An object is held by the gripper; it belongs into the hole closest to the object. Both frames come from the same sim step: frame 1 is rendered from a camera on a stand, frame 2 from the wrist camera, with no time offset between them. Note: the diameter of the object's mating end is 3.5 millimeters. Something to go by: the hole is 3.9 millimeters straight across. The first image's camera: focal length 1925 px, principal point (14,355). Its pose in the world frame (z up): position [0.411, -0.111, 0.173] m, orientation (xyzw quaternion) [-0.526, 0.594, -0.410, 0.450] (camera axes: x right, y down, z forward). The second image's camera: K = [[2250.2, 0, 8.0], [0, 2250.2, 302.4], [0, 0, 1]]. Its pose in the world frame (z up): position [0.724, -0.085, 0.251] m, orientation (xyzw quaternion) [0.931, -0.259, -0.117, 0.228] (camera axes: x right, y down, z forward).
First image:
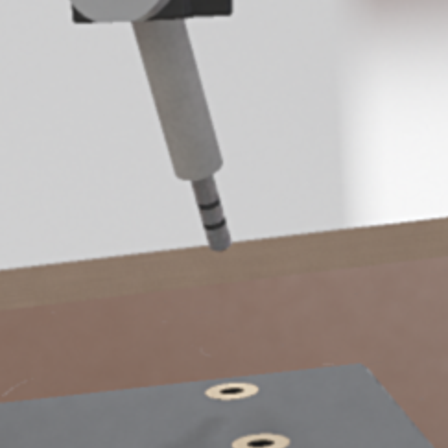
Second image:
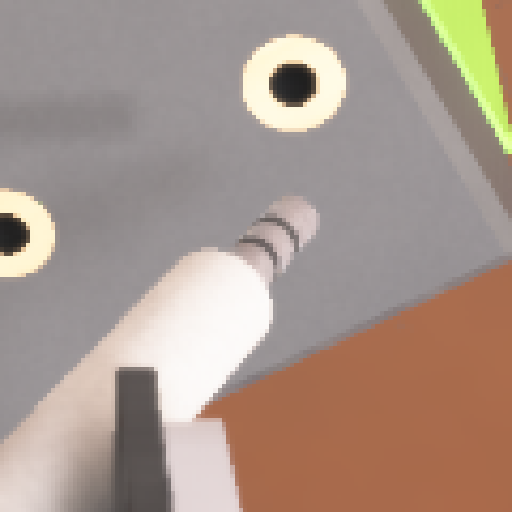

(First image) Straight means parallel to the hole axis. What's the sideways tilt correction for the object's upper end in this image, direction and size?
Right, 10°

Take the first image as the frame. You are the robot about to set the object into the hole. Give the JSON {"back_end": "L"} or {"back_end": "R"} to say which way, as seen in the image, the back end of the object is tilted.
{"back_end": "L"}

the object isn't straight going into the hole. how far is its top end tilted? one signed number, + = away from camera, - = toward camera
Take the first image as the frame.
-19°

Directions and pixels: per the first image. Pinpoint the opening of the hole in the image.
(231,391)

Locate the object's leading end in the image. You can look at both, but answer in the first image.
(221,247)

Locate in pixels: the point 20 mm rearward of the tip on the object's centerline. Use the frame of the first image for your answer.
(188,132)

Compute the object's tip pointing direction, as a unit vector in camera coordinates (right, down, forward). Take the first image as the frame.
[0.29, 0.79, 0.54]

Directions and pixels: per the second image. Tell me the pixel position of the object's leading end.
(296,215)

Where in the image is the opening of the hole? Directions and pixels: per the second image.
(293,84)

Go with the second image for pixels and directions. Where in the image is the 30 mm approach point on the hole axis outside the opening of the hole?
(298,266)

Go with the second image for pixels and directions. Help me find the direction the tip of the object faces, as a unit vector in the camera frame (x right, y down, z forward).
[0.46, -0.42, 0.78]

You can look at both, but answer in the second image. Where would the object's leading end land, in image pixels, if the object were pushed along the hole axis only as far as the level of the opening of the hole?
(293,84)

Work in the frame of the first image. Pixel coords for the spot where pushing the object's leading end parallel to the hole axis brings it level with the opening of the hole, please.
(232,391)
